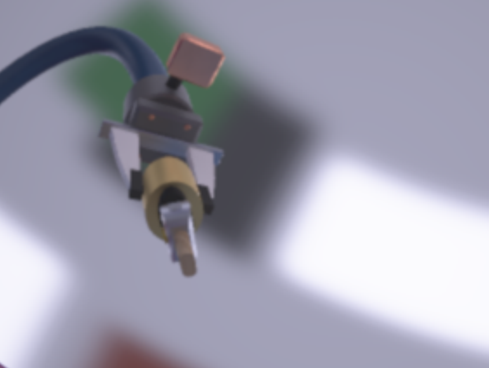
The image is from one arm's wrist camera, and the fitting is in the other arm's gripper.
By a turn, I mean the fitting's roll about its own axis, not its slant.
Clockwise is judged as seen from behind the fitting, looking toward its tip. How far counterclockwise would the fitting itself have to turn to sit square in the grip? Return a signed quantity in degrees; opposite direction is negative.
26
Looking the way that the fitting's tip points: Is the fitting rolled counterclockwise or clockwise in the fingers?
Clockwise
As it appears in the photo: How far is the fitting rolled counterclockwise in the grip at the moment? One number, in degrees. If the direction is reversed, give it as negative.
26
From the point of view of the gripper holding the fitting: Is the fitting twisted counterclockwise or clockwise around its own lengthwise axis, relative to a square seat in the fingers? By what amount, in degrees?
26° clockwise
